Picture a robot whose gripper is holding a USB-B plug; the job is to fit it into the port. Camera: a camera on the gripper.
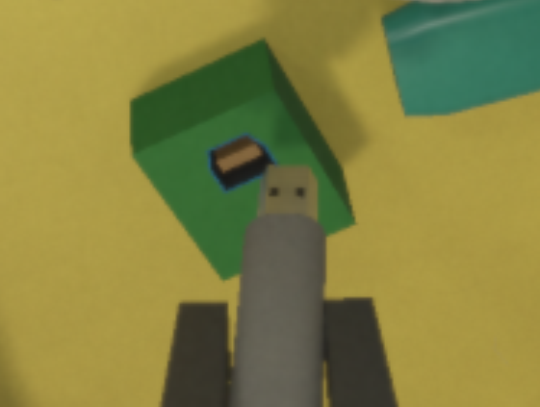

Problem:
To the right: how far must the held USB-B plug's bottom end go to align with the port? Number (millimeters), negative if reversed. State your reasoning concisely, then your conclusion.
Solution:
Leading end at (288,184), port at (239,161)
Gap along the axis ≈ 8.6 mm
Pushed straight in, it lands at (281,146)
Its miss has a component of 43.8 px to the right
Scale that way ≈ 6.87 px/mm
Offset = 43.8 / 6.87 = 6.4 mm
Answer: -6.4
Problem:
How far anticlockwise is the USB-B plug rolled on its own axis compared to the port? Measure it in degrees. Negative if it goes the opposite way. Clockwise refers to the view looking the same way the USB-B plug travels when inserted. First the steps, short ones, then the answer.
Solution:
Across its leading end, its midline runs from (260,183) to (317,185)
Matched to the port, that would run from (263,192) to (315,175)
So it's rolled about 25° clockwise
Answer: -25
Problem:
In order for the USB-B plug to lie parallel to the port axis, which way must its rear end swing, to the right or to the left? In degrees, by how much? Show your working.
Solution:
Leading end at (288,184)
30 mm back along its center line: (279,350)
If it were straight, that would be at (319,346)
The difference has a component of 40.1 px to the left
At about 8.33 px/mm, that's 40.1 / 8.33 = 4.8 mm
Its rear end leans asin(4.8 / 30) = 9° that way, so its leading end points to the right
Answer: 9° right
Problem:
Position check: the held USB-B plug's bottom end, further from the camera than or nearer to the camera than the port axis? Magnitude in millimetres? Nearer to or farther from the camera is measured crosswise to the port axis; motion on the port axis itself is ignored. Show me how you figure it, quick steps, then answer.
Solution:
Leading end at (288,184), port at (239,161)
Gap along the axis ≈ 8.6 mm
Pushed straight in, it lands at (281,146)
Its miss has a component of 8.1 px nearer to the camera
Scale that way ≈ 5.34 px/mm
Offset = 8.1 / 5.34 = 1.5 mm
Answer: 1.5 mm nearer
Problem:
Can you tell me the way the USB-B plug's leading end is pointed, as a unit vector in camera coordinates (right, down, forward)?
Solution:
[0.06, -0.57, 0.82]
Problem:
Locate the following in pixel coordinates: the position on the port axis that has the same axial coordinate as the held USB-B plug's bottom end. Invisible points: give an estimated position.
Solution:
(245,199)
